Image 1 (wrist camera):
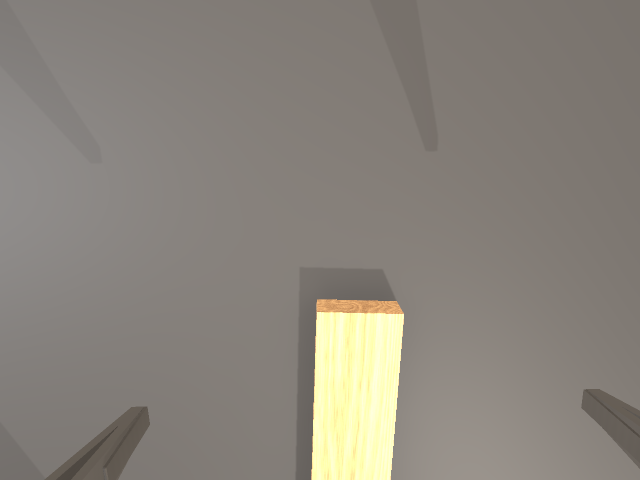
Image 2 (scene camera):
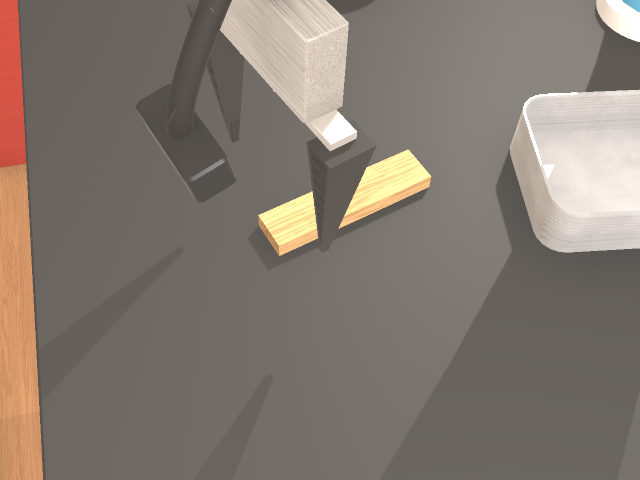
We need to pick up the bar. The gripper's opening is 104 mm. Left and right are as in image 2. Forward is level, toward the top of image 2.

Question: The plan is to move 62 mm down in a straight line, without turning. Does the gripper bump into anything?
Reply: Yes.
